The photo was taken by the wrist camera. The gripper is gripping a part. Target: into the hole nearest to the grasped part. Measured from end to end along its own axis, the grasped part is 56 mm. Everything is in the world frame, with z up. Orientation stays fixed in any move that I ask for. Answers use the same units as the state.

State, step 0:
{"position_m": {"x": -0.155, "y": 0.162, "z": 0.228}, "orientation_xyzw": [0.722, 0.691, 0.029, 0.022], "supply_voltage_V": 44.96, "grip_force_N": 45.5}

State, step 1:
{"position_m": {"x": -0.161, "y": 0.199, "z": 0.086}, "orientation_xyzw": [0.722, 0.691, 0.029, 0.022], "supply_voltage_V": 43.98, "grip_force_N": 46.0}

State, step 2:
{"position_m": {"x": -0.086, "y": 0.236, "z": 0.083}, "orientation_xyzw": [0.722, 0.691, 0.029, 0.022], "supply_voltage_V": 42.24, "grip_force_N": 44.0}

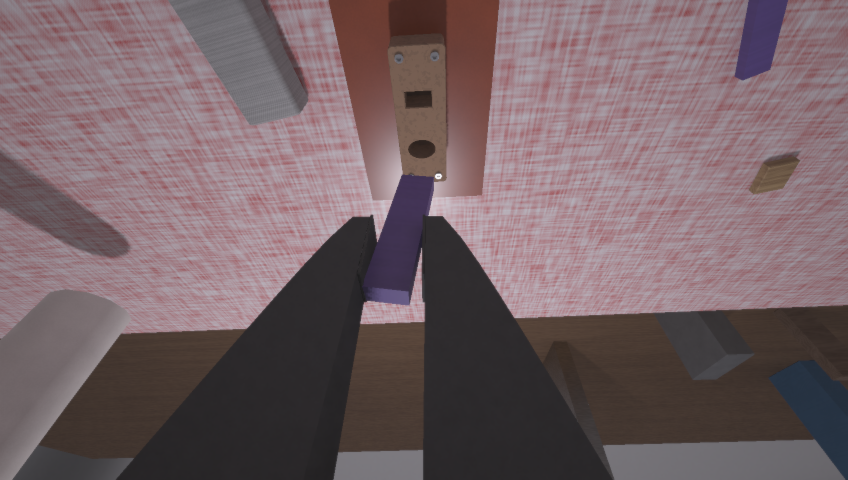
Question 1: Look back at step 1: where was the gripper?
{"x": -0.161, "y": 0.199, "z": 0.086}
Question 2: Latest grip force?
44.0 N
